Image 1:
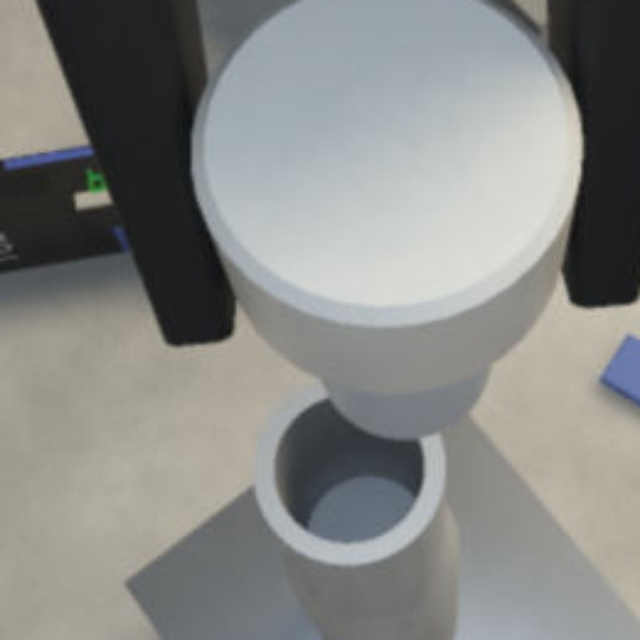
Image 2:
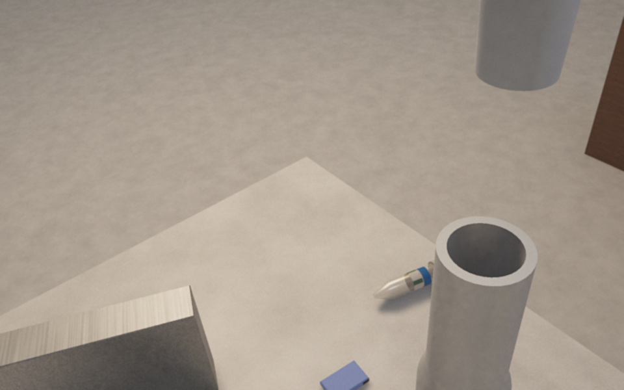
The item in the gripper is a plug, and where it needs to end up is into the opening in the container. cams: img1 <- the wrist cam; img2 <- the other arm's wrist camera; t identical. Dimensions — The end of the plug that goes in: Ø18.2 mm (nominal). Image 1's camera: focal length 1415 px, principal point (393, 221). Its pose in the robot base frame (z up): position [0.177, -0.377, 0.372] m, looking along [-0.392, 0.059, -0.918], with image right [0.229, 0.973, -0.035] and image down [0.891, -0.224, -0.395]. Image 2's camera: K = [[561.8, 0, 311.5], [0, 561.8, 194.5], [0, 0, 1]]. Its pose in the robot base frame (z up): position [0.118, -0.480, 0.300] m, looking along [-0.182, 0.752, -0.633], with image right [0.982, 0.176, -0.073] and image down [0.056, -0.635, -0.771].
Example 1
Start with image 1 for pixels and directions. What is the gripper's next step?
Move the plug 8.0 mm left. Then push it straight in.
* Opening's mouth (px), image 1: (349, 467)
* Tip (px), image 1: (405, 354)
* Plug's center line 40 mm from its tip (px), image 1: (388, 173)
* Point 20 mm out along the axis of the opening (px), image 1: (337, 424)
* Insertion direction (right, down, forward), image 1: [0.04, 0.40, 0.92]
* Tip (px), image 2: (516, 71)
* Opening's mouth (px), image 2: (485, 248)
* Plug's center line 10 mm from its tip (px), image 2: (524, 23)
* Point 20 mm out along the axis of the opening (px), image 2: (496, 184)
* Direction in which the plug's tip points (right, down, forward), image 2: [0.07, 0.77, 0.63]
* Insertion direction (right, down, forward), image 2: [0.07, 0.77, 0.63]
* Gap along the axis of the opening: 43.1 mm
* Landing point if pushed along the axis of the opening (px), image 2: (489, 227)
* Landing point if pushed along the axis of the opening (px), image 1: (414, 463)
